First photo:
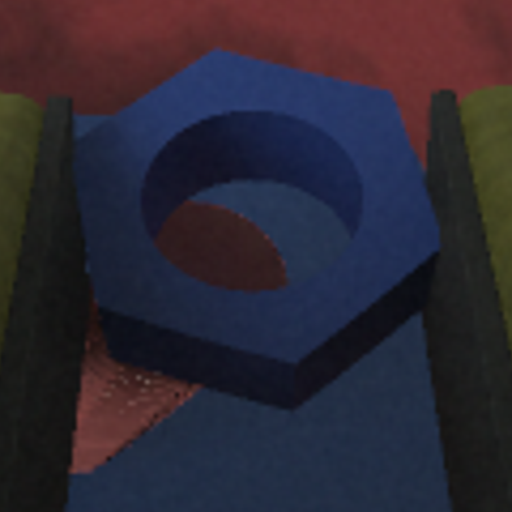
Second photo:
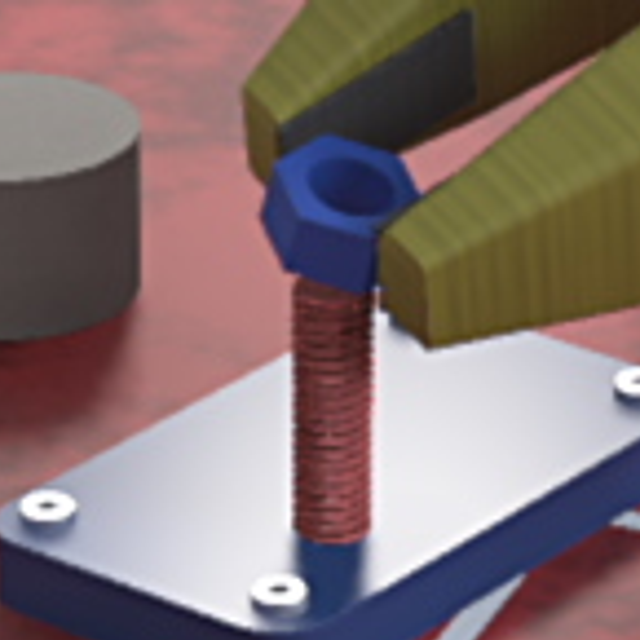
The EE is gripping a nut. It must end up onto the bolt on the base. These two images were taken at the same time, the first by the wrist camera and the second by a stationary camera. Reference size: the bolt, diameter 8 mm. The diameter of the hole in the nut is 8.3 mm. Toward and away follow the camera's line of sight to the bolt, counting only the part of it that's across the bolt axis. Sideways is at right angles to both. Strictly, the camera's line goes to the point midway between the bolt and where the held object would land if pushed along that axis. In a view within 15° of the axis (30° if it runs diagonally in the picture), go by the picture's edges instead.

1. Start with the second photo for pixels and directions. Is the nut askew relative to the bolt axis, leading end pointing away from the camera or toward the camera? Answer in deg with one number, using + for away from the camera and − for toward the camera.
15
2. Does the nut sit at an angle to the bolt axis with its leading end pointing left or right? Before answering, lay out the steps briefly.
Leading end at (333, 243)
10 mm back along its center line: (359, 159)
If it were straight, that would be at (334, 142)
The difference has a component of 25.3 px right
At about 11.01 px/mm, that's 25.3 / 11.01 = 2.3 mm
Its rear end leans asin(2.3 / 10) = 13° that way, so its leading end points left
So: Left
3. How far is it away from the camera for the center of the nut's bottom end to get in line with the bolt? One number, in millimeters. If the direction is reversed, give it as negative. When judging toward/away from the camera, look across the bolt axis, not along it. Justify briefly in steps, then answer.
The second photo: leading end at (333, 243), bolt at (333, 285)
The first photo: leading end at (253, 262), bolt at (205, 272)
Let g be the gap along the axis, d the offset away from the second photo's camera, and s the offset to the right in the second photo
s ≈ 0.0 mm
In the second photo it looks 3.8 mm out along the axis: 0.91 g + 0.41 d = 3.8
In the first photo it looks 1.2 mm across the axis (right is positive): 1.0 d - 0.06 s = 1.2
Solving: g = 3.6 mm, d = 1.2 mm
So: -1.2
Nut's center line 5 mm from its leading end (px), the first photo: (252, 216)
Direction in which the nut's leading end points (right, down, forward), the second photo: [-0.21, 0.65, 0.73]
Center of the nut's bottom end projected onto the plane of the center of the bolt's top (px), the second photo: (333, 280)
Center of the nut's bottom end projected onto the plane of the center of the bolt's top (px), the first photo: (224, 290)
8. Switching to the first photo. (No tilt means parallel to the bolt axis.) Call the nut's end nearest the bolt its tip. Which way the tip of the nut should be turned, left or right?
It should be turned to the left.
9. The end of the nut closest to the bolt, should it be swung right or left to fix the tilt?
It should be swung left.
